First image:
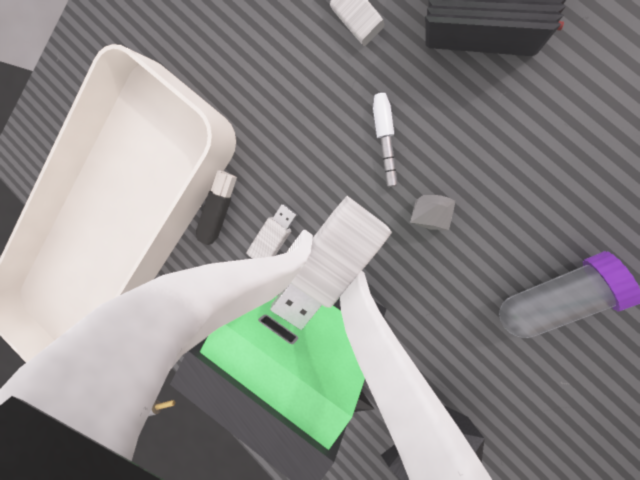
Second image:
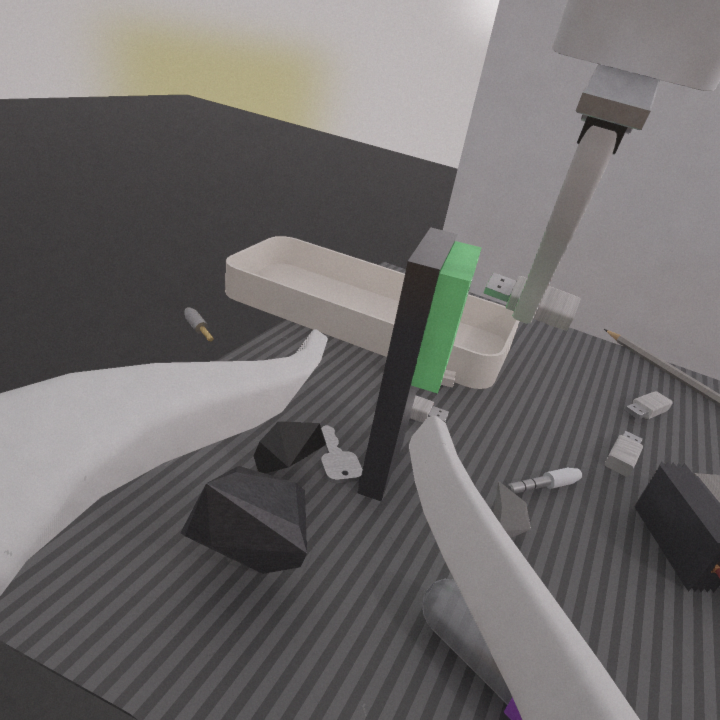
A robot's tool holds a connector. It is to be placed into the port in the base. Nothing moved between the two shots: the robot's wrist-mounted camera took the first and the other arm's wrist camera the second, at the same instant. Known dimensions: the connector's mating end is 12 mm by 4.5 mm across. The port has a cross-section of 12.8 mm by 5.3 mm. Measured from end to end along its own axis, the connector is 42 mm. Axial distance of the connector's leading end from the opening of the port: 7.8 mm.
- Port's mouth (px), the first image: (278, 329)
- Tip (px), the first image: (286, 317)
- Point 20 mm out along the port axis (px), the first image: (306, 280)
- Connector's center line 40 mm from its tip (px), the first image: (365, 218)
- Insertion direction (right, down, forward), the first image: [-0.49, 0.83, 0.26]
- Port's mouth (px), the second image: (469, 287)
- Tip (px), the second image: (488, 282)
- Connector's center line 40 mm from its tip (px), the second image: (570, 313)
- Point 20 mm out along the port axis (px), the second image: (510, 297)
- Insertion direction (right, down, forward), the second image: [-0.94, -0.28, 0.17]
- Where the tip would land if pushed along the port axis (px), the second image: (472, 278)
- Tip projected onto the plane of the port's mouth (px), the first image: (274, 336)

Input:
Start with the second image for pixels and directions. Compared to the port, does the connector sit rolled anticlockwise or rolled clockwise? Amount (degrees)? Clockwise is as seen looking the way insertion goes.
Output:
Anticlockwise, 19°

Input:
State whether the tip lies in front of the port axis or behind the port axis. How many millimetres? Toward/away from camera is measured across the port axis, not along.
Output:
In front, 2.7 mm

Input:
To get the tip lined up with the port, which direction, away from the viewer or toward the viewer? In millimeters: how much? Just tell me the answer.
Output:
Away, 2.7 mm

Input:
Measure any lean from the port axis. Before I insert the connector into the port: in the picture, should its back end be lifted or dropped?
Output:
Lifted

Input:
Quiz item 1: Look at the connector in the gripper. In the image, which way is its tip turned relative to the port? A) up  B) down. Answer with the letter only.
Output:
A

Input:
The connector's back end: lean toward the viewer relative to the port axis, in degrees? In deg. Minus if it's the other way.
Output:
5

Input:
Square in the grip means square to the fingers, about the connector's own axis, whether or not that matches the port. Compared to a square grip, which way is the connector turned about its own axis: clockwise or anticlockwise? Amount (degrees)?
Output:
Anticlockwise, 2°

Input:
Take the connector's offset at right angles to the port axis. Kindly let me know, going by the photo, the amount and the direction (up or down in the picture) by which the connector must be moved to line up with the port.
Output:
Down, 4.2 mm

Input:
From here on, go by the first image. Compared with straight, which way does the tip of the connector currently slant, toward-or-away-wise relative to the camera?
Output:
Toward the camera

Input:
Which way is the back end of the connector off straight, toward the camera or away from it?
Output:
Away from the camera, by 2°.

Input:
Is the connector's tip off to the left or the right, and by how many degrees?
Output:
The left, 7°

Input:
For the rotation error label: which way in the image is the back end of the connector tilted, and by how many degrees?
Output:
Right, 7°
